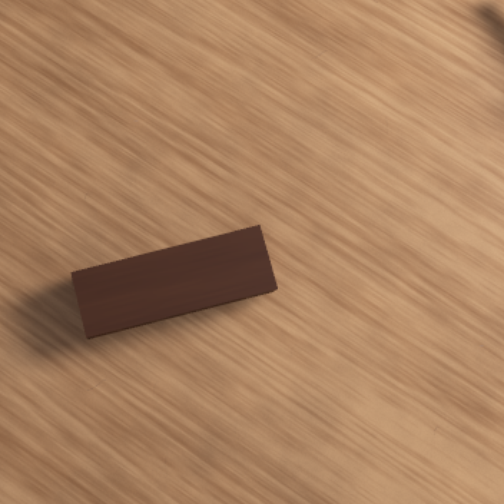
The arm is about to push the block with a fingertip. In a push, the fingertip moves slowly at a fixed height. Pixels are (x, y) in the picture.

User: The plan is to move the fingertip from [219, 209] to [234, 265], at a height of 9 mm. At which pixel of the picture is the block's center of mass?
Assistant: [173, 282]

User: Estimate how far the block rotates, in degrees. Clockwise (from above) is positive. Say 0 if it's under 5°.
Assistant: 24
